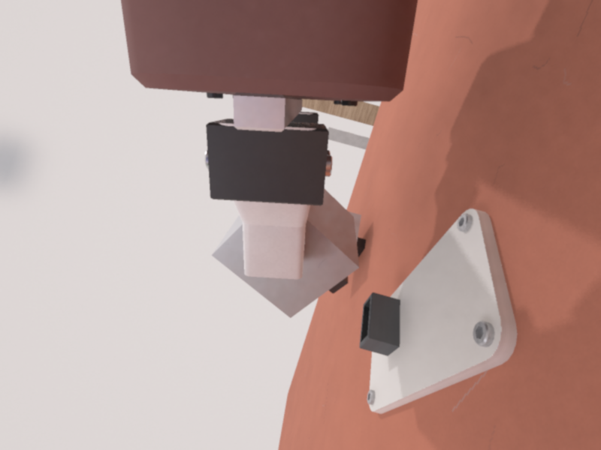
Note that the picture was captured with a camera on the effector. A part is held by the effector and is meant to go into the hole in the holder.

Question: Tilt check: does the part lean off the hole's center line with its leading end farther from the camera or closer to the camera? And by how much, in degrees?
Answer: 21 deg farther
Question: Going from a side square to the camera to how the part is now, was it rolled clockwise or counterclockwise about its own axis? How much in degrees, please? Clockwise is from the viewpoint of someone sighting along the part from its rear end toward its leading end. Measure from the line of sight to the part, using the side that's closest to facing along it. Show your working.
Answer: Across its leading end, its midline runs from (333, 282) to (347, 272)
Square to the camera, that would run from (334, 284) to (346, 270)
So it's rolled about 26° clockwise
Final answer: 26 deg clockwise
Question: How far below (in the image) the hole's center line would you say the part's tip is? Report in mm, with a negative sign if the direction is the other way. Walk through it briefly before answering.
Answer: Leading end at (340, 277), hole at (365, 319)
Gap along the axis ≈ 14.5 mm
Pushed straight in, it lands at (372, 285)
Its miss has a component of 34.3 px up in the image
Scale that way ≈ 2.33 px/mm
Offset = 34.3 / 2.33 = 14.7 mm
Final answer: -14.7
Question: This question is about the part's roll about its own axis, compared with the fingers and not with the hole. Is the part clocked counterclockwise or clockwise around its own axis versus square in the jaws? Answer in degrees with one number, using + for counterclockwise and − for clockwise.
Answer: -7
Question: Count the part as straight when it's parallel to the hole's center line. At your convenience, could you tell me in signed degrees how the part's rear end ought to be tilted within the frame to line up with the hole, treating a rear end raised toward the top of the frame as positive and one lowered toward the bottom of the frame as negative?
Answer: -23°
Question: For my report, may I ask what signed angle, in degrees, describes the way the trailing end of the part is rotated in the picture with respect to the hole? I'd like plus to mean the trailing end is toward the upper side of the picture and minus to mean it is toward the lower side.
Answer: +23°
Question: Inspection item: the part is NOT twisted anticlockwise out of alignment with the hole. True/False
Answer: False
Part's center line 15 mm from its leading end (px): (316, 256)
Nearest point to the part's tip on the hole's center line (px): (333, 310)
